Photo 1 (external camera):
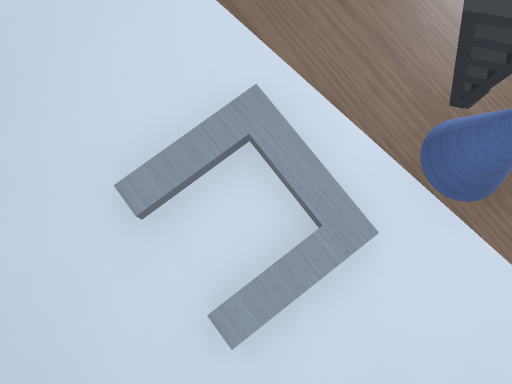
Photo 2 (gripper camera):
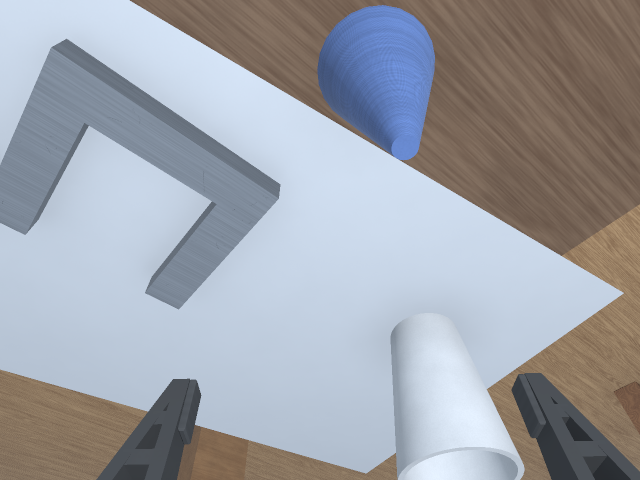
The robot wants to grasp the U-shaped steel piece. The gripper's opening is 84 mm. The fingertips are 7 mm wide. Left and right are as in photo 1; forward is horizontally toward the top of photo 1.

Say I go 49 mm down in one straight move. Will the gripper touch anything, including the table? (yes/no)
no
